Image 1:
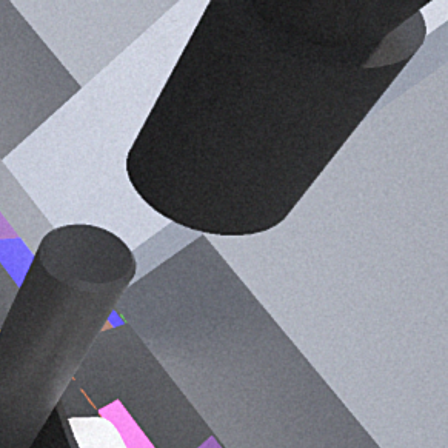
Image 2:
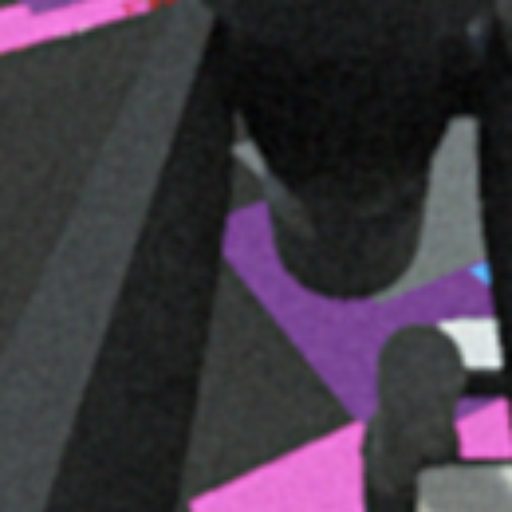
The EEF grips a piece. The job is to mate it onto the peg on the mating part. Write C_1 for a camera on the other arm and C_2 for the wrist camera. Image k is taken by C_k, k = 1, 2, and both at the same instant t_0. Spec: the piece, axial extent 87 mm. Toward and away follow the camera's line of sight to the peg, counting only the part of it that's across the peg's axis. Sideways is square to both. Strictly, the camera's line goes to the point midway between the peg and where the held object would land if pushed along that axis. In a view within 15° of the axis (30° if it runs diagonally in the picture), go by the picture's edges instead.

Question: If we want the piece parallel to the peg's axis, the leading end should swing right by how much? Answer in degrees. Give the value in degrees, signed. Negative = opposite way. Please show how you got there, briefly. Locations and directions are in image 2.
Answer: Leading end at (347, 227)
30 mm back along its center line: (347, 85)
If it were straight, that would be at (338, 86)
The difference has a component of 9.4 px right
At about 14.52 px/mm, that's 9.4 / 14.52 = 0.6 mm
Its rear end leans asin(0.6 / 30) = 1° that way, so its leading end points left
Answer: 1
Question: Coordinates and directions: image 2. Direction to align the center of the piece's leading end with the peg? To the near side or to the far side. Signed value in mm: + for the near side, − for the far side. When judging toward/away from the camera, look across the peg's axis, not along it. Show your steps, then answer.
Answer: Image 2: leading end at (347, 227), peg at (421, 366)
Image 1: leading end at (207, 180), peg at (89, 252)
Let g be the gap along the axis, d the offset away from image 2's camera, and s the offset to the right in image 2
s ≈ -6.5 mm
In image 2 it looks 10.7 mm out along the axis: 0.22 g + 0.97 d + 0.12 s = 10.7
In image 1 it looks 8.7 mm out along the axis: 0.76 g + 0.38 d - 0.53 s = 8.7
Solving: g = 1.1 mm, d = 11.6 mm
Answer: 11.6
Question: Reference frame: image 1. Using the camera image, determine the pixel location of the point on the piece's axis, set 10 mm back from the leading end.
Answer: (274, 77)
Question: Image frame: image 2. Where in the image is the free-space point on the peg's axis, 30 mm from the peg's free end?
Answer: (434, 259)
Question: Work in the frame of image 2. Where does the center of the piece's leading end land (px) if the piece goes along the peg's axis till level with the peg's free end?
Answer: (347, 231)
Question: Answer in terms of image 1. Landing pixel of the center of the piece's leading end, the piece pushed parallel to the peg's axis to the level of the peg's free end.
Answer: (200, 190)
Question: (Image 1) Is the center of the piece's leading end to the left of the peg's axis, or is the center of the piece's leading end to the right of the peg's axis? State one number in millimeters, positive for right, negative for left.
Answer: 5.1
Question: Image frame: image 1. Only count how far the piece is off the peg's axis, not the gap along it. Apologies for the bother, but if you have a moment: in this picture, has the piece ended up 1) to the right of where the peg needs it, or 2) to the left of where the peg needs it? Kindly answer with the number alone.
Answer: 1
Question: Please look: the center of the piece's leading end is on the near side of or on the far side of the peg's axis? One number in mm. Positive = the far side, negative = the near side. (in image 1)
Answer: 12.3
